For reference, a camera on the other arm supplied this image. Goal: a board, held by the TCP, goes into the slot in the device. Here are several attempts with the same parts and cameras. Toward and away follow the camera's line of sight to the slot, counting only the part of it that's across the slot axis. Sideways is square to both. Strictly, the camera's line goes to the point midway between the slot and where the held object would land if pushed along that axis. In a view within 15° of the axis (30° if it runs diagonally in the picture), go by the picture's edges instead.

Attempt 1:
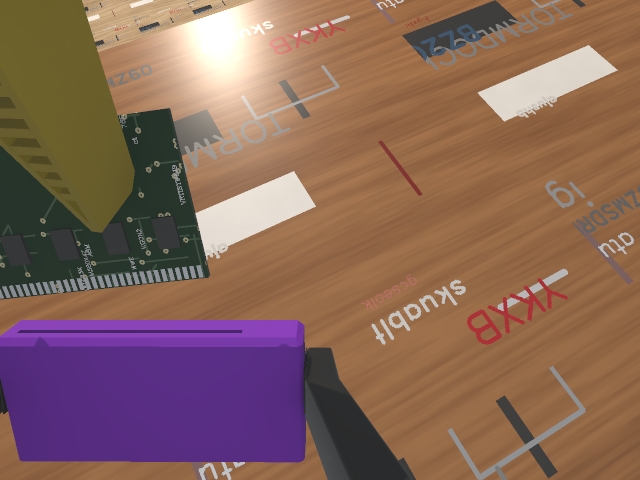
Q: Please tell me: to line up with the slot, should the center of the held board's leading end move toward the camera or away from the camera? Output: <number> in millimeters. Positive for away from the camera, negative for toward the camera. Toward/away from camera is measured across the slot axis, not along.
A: 1.4

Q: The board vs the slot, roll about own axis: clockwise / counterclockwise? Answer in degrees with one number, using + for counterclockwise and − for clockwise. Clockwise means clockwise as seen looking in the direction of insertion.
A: -2
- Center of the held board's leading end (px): (94, 288)
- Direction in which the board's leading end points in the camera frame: [0.14, 0.93, 0.35]

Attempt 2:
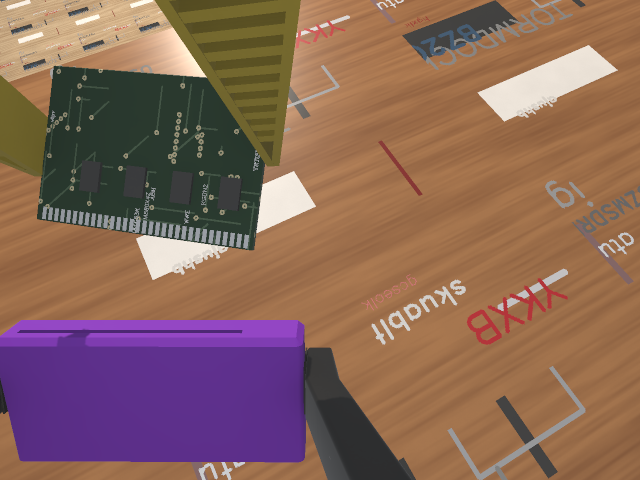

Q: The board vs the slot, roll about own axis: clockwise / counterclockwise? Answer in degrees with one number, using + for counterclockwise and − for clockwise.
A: -11
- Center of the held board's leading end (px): (141, 234)
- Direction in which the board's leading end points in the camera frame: [-0.13, 0.99, 0.03]

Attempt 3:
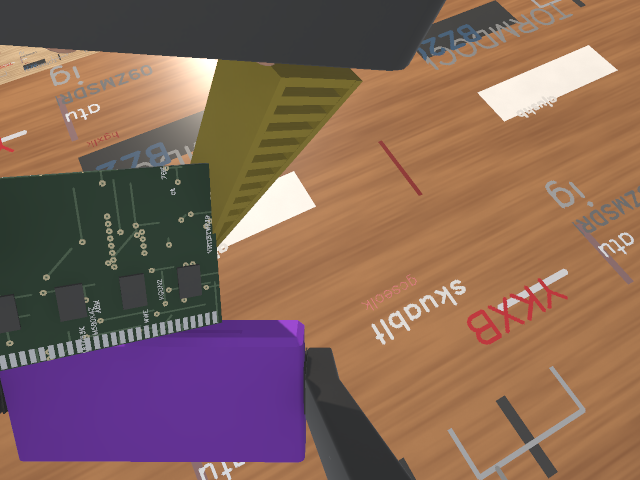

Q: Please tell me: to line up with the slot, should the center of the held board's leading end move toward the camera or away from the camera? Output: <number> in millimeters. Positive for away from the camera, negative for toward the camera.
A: 18.1

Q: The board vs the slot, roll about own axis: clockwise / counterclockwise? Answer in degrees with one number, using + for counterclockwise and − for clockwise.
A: 28
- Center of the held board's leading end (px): (92, 349)
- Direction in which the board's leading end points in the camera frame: [0.00, 0.95, 0.30]

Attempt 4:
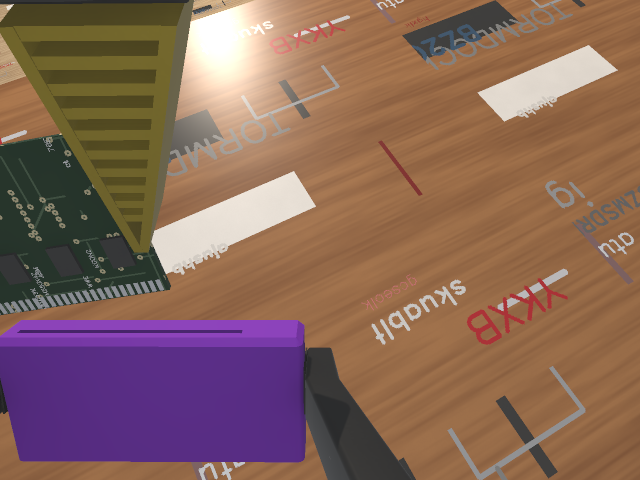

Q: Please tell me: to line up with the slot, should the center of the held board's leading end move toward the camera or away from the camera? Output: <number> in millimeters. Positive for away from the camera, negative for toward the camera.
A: 1.5

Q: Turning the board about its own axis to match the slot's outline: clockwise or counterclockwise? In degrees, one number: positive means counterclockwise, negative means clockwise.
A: 0
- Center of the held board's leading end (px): (52, 306)
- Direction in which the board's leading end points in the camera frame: [0.17, 0.82, 0.55]
